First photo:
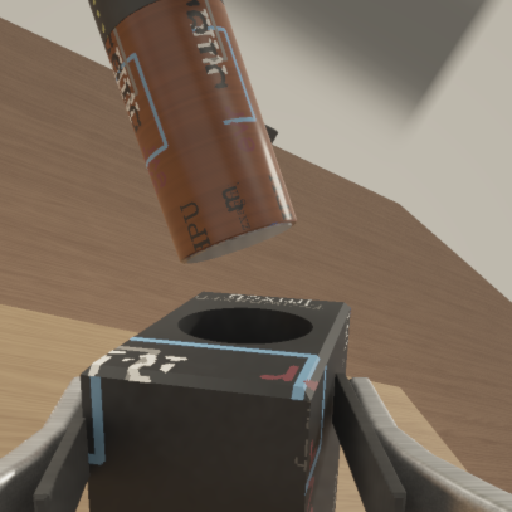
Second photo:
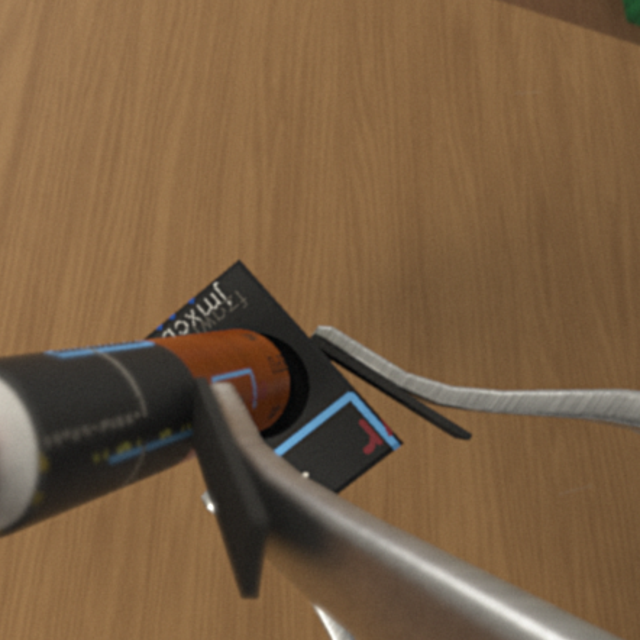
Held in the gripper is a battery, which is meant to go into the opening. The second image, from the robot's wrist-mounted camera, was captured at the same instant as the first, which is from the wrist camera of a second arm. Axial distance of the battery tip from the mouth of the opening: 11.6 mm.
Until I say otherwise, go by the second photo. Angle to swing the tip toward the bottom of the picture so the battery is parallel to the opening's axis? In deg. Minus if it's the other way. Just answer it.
8
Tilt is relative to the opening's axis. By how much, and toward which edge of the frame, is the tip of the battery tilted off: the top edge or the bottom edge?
8° toward the top edge
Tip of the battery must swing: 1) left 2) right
1
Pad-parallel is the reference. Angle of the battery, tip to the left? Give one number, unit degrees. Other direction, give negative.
-36
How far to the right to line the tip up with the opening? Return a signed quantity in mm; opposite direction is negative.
2.5
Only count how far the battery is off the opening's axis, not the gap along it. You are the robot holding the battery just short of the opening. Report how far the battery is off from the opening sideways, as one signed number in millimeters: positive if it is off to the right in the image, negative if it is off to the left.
-2.5 mm
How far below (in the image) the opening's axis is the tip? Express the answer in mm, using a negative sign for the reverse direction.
-0.4
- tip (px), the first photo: (239, 244)
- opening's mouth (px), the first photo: (245, 324)
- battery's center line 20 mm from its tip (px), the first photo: (194, 113)
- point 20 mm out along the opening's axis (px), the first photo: (248, 186)
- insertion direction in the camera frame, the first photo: [-0.02, 0.95, 0.32]
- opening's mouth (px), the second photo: (253, 386)
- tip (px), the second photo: (239, 381)
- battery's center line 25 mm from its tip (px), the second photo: (168, 400)
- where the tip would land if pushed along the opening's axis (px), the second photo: (239, 384)
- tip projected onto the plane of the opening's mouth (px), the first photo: (238, 320)
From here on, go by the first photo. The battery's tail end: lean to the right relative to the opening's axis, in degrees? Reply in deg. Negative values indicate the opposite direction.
-20
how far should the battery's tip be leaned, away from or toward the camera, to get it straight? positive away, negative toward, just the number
+15°
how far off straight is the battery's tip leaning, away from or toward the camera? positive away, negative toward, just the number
-15°
